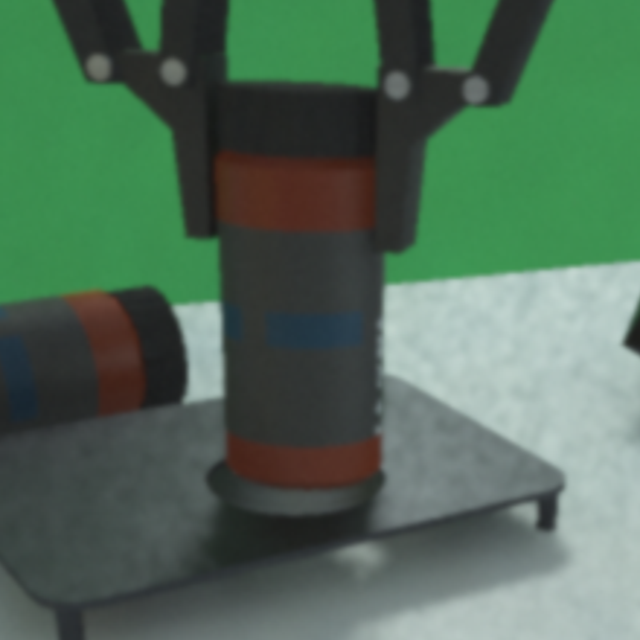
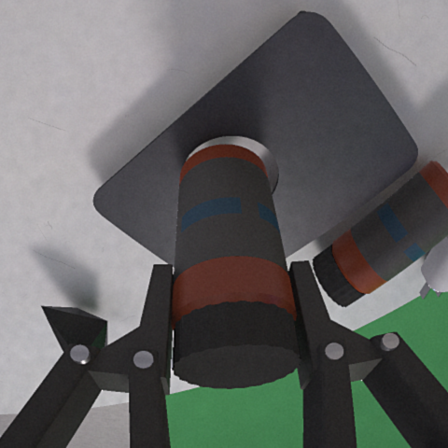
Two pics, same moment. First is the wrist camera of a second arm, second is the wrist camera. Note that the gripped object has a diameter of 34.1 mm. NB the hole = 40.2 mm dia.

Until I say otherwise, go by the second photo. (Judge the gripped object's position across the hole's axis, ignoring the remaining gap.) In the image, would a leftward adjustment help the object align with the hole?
No
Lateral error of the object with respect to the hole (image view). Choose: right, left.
Left
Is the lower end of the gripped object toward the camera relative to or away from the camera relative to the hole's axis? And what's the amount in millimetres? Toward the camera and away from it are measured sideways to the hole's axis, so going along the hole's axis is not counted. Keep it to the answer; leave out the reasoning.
toward, 4.3 mm
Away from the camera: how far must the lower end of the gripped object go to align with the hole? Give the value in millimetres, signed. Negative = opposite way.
4.3
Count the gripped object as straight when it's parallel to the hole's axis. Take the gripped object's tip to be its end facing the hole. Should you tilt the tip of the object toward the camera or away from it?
away
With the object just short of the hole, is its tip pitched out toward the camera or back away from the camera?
Out toward the camera
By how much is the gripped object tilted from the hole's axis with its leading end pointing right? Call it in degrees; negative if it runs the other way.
0
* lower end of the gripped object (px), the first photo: [304, 469]
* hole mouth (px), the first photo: [296, 477]
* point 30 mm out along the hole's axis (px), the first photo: [292, 347]
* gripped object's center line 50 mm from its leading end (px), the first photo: [302, 235]
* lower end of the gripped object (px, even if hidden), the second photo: [223, 176]
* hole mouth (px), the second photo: [230, 179]
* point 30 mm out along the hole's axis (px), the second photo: [235, 228]
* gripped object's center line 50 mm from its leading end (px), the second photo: [231, 282]
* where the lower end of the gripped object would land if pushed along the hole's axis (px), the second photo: [222, 171]
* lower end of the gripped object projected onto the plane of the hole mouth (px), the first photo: [305, 485]
